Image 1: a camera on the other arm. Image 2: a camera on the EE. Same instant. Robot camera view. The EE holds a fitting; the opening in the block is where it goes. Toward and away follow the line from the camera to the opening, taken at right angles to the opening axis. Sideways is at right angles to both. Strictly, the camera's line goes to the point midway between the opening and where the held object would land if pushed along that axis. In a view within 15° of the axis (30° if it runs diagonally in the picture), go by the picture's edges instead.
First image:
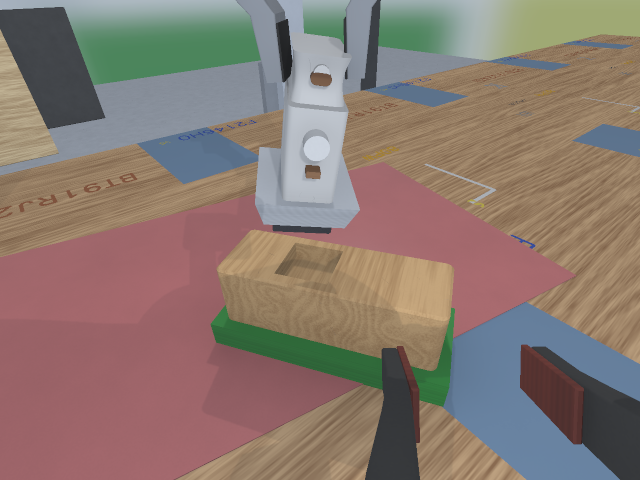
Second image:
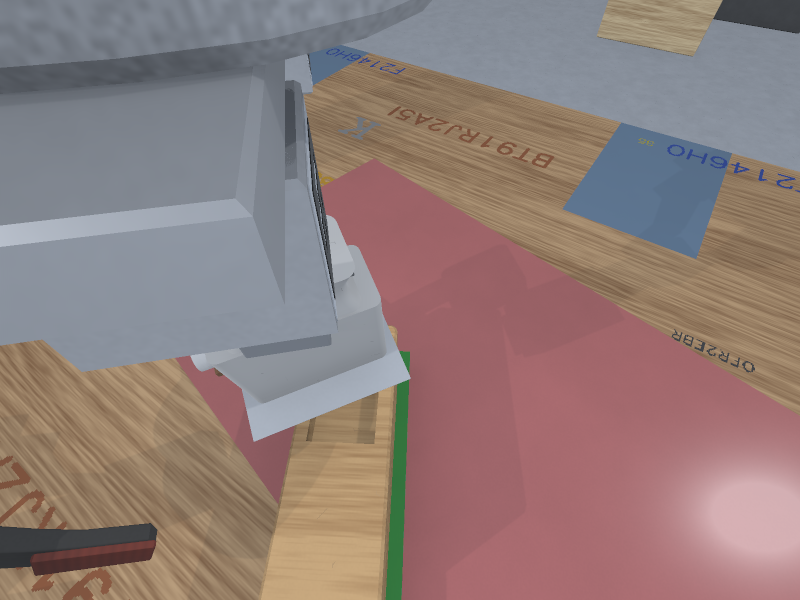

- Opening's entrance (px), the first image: [310, 261]
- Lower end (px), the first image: [300, 216]
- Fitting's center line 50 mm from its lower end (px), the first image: [313, 92]
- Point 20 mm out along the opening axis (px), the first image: [307, 225]
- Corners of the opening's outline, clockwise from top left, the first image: [295, 242], [343, 251], [326, 284], [274, 273]
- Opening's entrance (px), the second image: [344, 409]
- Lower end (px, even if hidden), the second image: [327, 373]
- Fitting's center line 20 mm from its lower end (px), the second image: [315, 351]
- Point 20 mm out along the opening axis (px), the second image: [337, 386]
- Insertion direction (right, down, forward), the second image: [0.02, 0.61, 0.80]
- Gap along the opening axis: 25.6 mm
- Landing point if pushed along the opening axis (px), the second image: [337, 404]
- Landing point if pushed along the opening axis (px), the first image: [303, 264]
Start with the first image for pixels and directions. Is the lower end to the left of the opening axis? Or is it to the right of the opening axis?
Left
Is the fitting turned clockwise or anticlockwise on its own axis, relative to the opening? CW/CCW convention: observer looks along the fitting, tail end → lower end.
Anticlockwise
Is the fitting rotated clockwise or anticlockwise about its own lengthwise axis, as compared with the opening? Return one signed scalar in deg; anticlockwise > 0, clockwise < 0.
25
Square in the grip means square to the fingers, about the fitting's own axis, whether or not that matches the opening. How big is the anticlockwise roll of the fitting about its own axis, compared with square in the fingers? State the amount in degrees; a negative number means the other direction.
12
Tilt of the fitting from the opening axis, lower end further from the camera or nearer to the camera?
Further
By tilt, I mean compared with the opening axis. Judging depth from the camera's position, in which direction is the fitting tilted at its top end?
Toward the camera's position
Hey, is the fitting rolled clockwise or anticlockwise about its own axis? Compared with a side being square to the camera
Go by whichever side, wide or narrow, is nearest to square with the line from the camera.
Anticlockwise
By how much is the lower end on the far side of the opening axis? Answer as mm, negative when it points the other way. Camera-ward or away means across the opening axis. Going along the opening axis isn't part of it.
-1.9
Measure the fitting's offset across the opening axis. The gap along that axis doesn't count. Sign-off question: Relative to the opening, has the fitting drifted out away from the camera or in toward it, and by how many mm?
In toward the camera, 1.9 mm
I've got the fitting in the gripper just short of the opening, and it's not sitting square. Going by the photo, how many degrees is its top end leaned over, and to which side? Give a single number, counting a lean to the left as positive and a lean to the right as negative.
-9°
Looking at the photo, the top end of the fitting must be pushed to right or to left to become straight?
left
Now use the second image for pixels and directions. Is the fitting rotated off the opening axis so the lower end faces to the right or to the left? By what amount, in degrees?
Right, 3°
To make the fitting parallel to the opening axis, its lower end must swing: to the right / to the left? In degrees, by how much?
Left, 3°
